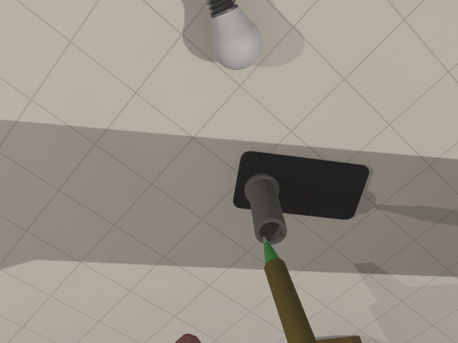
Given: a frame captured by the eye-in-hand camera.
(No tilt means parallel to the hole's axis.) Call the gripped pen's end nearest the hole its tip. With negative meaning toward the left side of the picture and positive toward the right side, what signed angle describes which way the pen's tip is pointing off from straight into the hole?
-6°
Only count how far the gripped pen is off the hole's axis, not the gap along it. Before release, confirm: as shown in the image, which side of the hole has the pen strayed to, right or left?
Left
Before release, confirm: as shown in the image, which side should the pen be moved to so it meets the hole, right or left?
Right
